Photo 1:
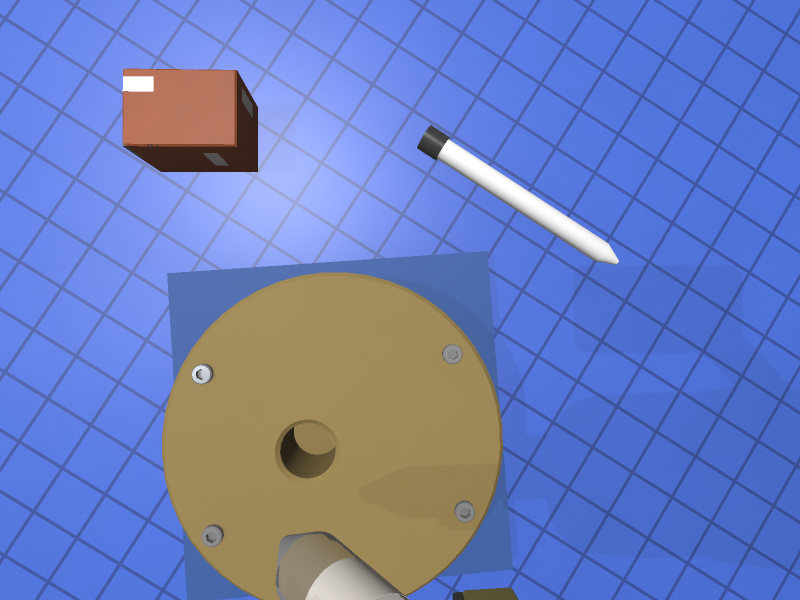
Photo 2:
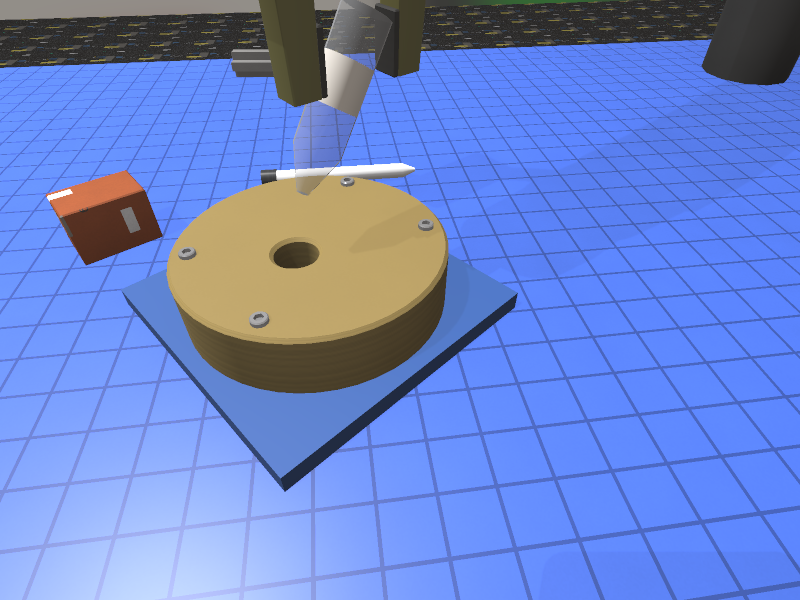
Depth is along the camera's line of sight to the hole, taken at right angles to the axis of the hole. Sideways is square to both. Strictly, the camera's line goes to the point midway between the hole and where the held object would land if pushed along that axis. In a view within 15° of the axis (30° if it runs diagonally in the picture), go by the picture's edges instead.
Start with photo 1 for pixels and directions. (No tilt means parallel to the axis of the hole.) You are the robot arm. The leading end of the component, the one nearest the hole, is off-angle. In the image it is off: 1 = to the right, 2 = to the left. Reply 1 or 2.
2

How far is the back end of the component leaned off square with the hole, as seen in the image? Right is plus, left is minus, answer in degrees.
29°

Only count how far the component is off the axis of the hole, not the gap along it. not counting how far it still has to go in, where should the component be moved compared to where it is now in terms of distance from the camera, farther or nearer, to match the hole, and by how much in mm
nearer, 11.7 mm

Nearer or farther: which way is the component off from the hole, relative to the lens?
Farther

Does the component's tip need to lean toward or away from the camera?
It needs to lean toward the camera.

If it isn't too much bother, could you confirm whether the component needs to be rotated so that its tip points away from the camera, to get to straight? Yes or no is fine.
No

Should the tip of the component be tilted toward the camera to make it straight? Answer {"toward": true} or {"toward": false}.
{"toward": true}
